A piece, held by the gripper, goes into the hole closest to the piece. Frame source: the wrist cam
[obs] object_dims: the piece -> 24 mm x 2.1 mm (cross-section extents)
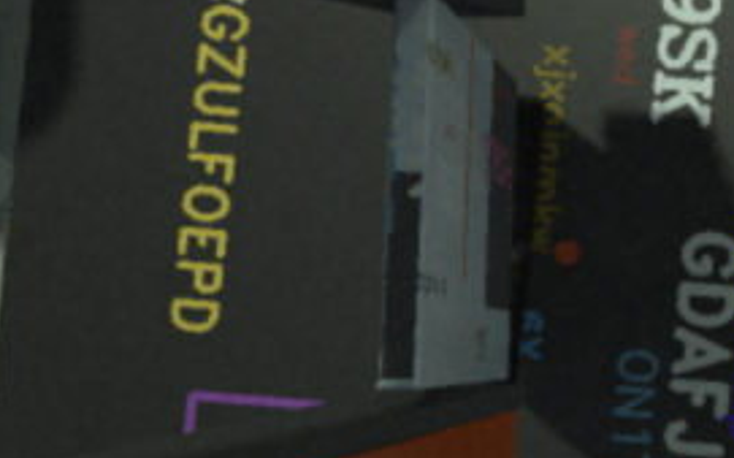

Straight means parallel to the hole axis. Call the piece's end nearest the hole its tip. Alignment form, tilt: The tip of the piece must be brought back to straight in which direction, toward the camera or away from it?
The tip must be brought back 16° toward the camera.

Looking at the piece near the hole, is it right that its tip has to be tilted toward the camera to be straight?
Yes

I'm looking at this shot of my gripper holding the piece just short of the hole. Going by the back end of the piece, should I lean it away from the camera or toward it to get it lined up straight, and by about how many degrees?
Away from the camera, 16°

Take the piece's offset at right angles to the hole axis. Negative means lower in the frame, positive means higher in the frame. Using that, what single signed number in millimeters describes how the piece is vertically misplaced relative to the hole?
+2 mm

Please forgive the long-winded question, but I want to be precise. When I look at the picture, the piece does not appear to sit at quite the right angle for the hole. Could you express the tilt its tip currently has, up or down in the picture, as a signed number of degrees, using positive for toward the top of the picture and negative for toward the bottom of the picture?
-4°

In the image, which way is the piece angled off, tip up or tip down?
Tip down

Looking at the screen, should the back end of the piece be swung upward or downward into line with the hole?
downward

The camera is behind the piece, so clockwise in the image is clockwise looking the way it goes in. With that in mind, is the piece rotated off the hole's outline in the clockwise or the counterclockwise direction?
It's rotated off in the counterclockwise direction.

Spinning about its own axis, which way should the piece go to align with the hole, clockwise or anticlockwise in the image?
It should go clockwise.
